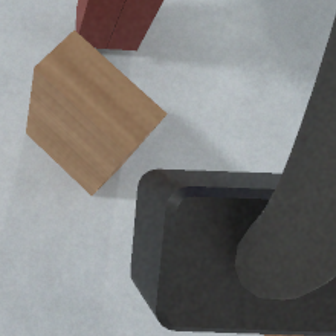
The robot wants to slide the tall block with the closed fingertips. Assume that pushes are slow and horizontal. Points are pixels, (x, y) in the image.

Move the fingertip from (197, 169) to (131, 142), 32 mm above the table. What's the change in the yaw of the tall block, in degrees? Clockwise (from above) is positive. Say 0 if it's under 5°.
0
